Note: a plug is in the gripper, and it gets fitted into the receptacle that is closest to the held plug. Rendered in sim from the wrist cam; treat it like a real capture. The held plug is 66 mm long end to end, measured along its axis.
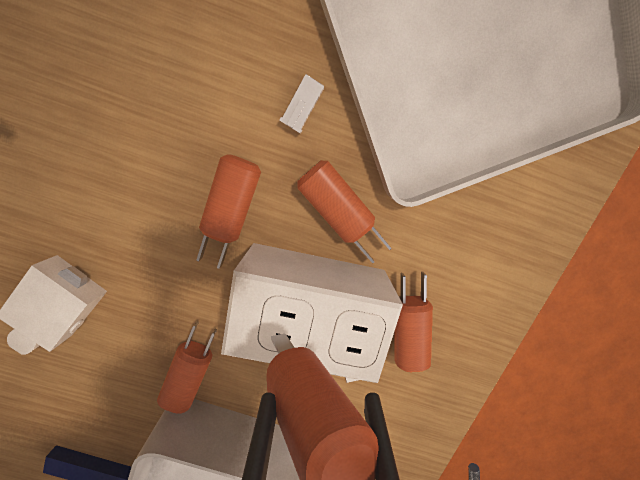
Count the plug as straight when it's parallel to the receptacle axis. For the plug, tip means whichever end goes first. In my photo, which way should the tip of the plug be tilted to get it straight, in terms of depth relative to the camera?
Toward the camera
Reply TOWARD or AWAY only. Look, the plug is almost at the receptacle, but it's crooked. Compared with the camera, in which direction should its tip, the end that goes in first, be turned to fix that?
TOWARD
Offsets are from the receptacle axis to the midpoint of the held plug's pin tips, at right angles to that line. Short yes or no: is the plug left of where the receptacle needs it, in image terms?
Yes
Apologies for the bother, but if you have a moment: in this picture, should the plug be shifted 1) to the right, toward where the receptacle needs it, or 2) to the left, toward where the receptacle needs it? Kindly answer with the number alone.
1
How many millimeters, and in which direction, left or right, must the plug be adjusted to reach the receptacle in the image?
1 mm, right
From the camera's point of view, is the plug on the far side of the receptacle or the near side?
The near side
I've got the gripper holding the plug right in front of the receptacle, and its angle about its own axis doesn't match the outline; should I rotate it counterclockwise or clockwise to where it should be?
Rotate it 12° clockwise.
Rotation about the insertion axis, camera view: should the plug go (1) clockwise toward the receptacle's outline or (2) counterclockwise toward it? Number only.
1
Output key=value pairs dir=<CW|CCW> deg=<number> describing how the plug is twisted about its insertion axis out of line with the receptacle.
dir=CCW deg=12
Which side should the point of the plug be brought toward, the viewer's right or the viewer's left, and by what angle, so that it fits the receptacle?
The viewer's right, 20°
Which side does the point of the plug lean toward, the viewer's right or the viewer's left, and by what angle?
The viewer's left, 20°
